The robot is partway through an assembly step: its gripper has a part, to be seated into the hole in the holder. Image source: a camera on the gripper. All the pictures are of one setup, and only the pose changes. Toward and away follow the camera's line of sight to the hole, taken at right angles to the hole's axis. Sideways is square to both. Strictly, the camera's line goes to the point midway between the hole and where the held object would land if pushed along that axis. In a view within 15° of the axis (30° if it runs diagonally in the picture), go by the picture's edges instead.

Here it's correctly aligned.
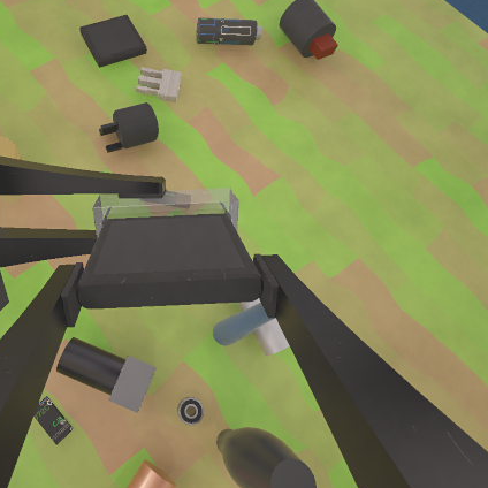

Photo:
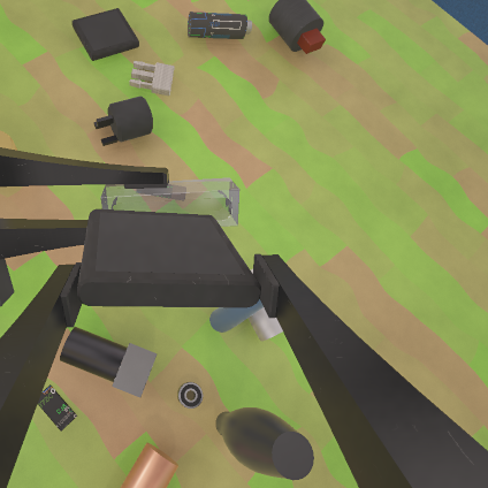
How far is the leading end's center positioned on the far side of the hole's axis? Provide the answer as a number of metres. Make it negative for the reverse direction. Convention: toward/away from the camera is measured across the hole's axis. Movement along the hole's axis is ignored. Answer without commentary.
-0.0011
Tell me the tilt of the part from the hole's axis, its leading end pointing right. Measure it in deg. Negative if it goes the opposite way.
-4
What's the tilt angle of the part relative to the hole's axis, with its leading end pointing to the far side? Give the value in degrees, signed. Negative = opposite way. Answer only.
-2
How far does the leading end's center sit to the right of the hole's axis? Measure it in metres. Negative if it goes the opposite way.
-0.0088
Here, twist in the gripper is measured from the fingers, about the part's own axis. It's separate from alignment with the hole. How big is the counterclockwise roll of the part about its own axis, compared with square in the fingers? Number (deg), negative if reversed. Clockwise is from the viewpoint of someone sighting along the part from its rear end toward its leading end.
-9

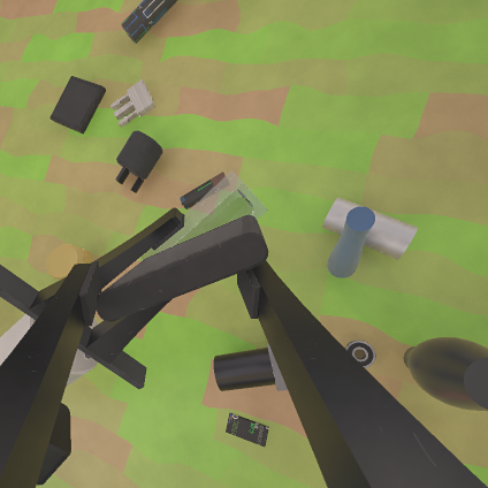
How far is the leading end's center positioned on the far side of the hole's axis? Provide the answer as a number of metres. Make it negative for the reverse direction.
-0.0021
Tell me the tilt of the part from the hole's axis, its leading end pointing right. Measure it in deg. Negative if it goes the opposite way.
+9
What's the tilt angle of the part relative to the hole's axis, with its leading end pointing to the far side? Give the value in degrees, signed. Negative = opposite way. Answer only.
+19
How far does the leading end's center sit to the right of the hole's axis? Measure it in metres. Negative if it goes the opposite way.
-0.0019
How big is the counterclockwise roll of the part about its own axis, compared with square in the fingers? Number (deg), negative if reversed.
+22

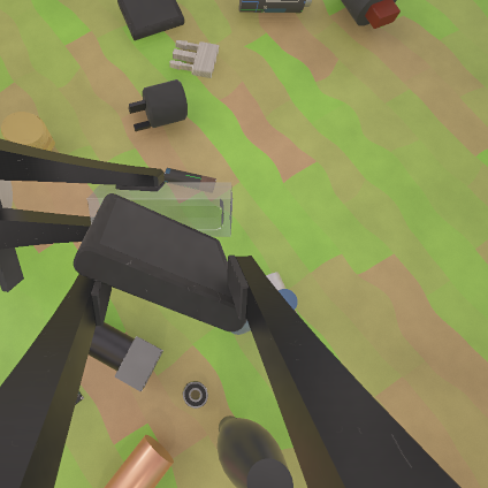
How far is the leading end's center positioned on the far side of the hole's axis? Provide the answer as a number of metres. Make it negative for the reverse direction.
+0.0015
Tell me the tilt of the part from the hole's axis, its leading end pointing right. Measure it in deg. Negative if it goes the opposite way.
-6
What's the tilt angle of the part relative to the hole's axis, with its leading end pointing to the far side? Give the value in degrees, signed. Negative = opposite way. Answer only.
+7
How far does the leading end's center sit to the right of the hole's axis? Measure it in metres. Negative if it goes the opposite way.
+0.0030
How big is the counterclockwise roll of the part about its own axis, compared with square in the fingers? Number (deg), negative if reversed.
-28

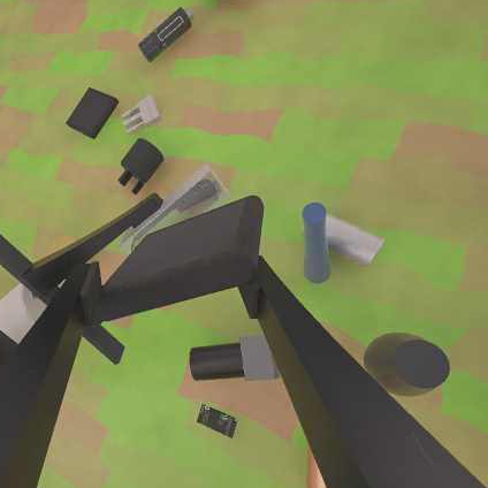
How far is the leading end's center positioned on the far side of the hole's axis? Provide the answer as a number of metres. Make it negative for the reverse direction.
-0.0091
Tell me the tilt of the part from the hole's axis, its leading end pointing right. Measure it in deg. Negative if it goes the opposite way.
+15
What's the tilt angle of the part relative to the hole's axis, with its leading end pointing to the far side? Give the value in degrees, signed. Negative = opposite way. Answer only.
-1
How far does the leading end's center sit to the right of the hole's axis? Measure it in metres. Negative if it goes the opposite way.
+0.0135
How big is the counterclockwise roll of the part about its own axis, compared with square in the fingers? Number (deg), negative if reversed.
+24

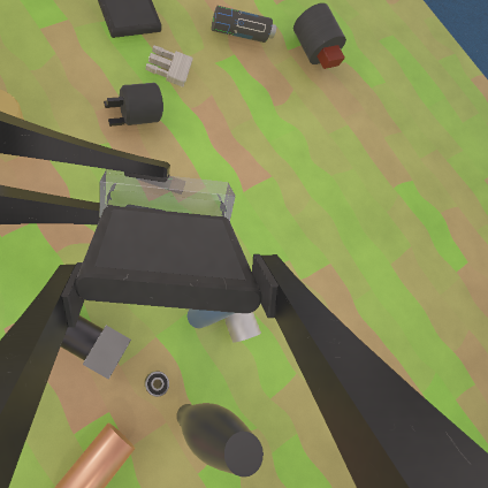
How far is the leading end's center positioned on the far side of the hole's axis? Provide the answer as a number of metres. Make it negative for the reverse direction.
0.0000
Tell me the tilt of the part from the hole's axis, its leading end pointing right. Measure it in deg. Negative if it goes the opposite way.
0
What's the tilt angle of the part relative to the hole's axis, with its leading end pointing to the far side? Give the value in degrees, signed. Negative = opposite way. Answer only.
0
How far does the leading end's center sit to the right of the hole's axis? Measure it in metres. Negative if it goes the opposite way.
+0.0001
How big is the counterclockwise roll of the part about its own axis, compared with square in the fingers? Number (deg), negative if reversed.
-9

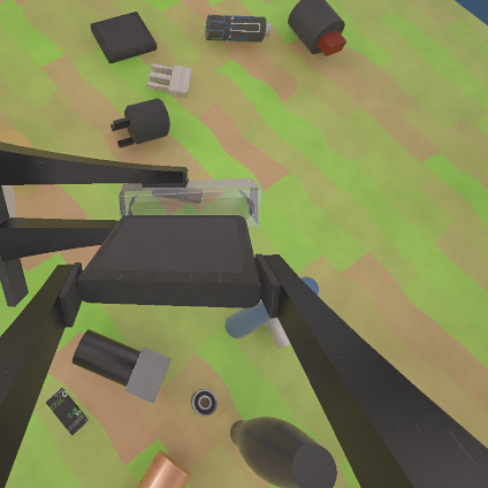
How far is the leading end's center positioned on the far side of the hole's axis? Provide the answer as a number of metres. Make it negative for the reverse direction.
+0.0025
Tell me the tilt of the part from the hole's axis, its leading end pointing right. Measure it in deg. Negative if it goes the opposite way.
+8
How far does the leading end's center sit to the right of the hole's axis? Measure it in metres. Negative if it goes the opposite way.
-0.0053
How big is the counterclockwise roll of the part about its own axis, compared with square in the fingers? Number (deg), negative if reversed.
0

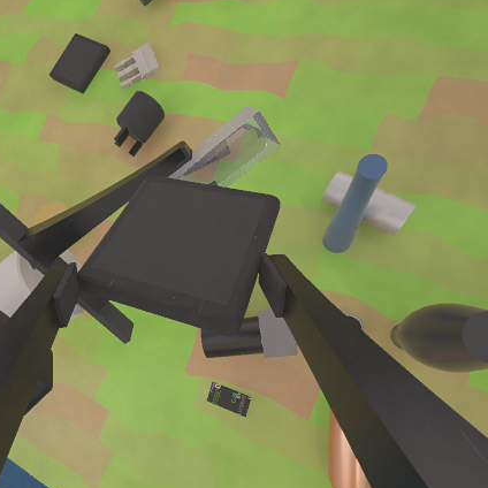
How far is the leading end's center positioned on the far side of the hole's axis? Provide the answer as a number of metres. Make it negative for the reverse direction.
0.0000
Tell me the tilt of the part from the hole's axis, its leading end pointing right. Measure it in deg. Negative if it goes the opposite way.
+34
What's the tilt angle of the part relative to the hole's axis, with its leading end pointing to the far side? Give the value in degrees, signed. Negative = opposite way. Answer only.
-6
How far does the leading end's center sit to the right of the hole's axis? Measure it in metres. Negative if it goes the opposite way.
-0.0031
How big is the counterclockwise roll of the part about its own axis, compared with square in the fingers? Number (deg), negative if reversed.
+5
